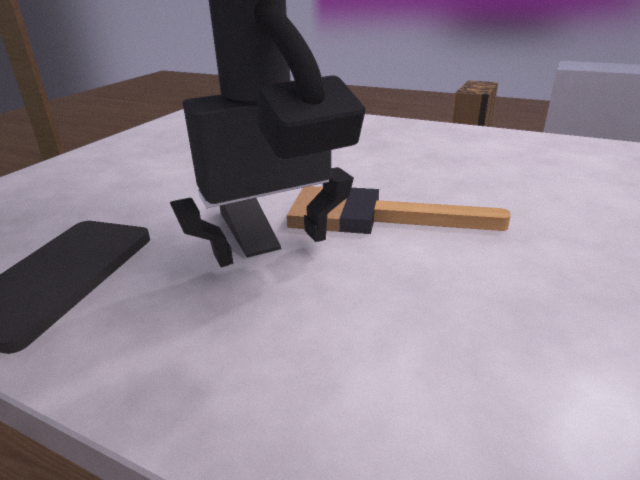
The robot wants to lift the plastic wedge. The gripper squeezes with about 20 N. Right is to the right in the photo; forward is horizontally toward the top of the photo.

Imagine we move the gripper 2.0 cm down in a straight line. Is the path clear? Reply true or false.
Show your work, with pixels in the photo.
Path of the gripper's tip: [271, 246] to [273, 269]
Height above the table: 1.2 cm to -0.8 cm
After 1.3 cm, a finger hits the table at [226, 266].
Answer: false
